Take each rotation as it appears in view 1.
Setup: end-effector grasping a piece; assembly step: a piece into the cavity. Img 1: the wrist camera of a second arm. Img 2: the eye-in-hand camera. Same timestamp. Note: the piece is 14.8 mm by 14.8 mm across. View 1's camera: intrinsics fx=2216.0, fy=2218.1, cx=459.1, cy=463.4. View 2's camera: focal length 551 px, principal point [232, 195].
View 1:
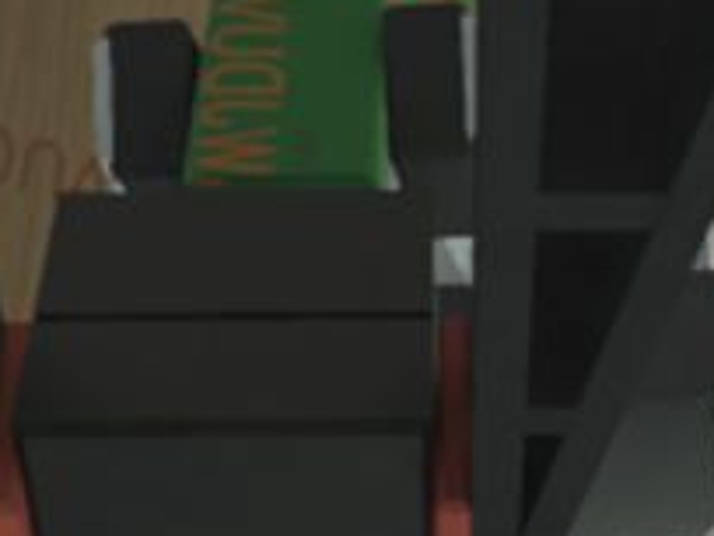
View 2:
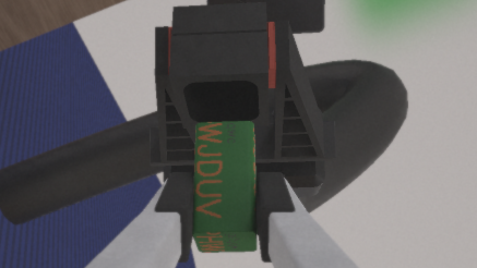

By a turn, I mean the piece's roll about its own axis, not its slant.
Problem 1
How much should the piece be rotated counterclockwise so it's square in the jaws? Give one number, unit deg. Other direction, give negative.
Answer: 4
